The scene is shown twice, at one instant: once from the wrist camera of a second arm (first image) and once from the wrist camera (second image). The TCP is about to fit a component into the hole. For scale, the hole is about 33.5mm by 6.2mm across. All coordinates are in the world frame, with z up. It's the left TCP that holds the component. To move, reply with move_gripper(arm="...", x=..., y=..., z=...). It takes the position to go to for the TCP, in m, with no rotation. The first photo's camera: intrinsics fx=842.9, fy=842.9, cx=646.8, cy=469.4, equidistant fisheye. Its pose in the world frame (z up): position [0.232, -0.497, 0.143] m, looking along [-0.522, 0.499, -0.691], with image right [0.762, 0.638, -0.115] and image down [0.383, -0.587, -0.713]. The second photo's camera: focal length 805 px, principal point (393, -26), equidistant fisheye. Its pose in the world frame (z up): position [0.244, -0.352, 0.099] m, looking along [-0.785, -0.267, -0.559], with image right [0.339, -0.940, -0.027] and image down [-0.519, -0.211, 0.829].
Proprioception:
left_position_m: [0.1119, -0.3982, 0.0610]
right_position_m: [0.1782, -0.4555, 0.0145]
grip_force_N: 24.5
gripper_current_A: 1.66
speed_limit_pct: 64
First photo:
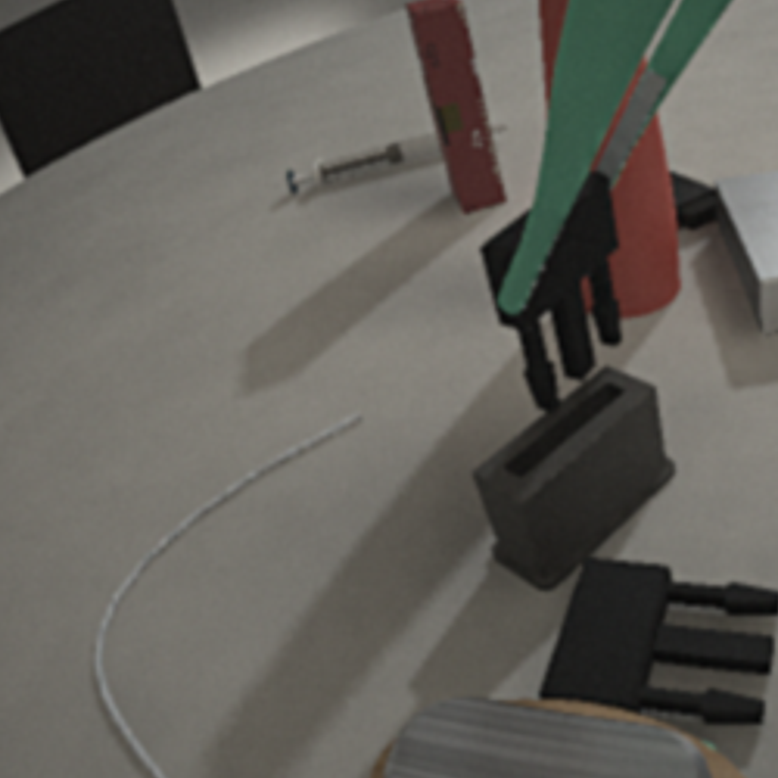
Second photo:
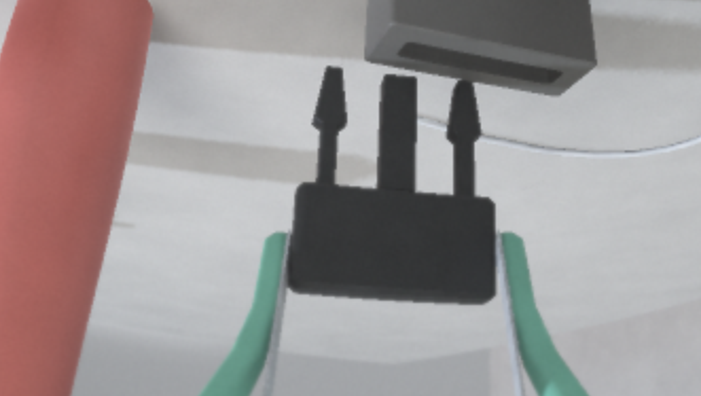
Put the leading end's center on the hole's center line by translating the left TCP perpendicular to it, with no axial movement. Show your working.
Now at [0.1119, -0.3982, 0.0610]
Move by [0.0084, -0.0140, 0.0000]
x: 0.1119 + 0.0084 = 0.1203
y: -0.3982 - 0.0140 = -0.4122
z: 0.0610 + 0.0000 = 0.0610
Answer: move_gripper(arm="left", x=0.1203, y=-0.4122, z=0.0610)
